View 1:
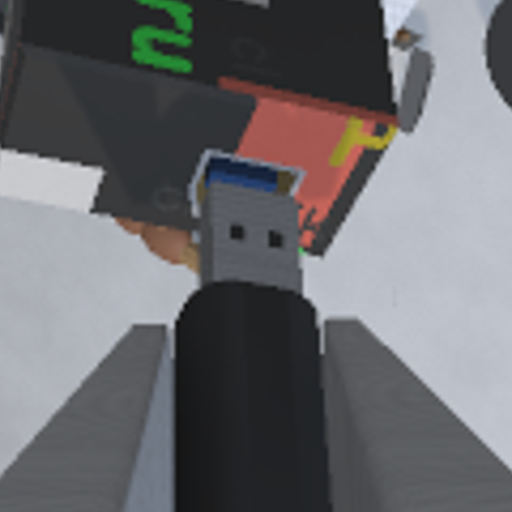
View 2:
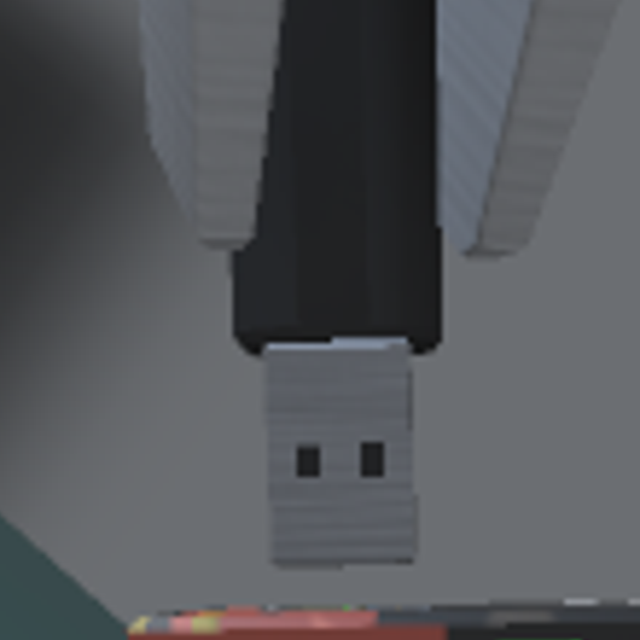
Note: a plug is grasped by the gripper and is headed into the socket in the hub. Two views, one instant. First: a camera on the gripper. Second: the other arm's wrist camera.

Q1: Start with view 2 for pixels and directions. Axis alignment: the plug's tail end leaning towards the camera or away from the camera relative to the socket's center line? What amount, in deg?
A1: 0°
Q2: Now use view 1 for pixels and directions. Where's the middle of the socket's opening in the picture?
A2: (241, 191)
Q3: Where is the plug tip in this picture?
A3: (241, 213)
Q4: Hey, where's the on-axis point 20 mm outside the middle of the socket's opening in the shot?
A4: (247, 371)
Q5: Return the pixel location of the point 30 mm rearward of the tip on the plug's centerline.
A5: (251, 506)
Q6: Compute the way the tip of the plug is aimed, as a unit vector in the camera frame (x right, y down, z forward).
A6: [-0.02, -0.81, 0.59]
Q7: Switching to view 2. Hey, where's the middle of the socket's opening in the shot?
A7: (348, 609)
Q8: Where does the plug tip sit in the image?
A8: (346, 565)
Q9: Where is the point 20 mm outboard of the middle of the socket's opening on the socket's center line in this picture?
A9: (337, 245)
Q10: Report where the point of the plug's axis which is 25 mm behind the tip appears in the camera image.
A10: (332, 102)
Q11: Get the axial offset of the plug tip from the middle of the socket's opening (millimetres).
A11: 2 mm
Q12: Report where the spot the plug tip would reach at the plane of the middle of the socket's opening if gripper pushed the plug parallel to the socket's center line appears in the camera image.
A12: (348, 609)
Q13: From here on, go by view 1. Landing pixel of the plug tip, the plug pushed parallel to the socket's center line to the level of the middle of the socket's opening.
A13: (241, 193)
